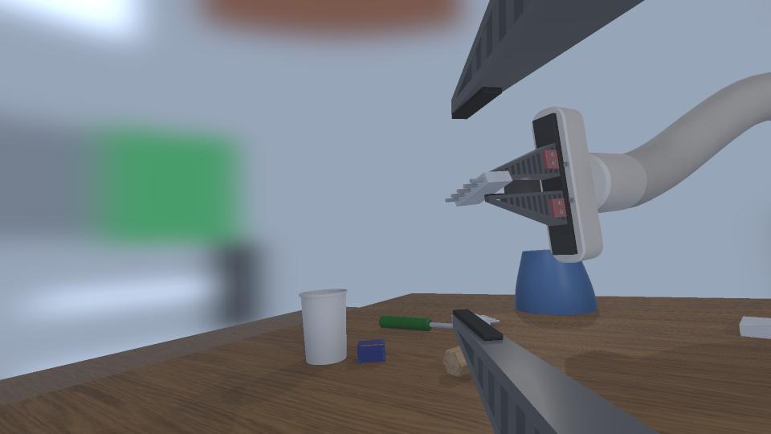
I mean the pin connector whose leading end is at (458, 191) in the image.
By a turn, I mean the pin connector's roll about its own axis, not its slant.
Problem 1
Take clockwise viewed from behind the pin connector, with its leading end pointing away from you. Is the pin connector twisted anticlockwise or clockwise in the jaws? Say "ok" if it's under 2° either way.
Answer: Clockwise
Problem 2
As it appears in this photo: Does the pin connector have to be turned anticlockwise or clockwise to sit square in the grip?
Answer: Clockwise
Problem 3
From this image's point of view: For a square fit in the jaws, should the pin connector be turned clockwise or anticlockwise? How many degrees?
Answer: 18° clockwise
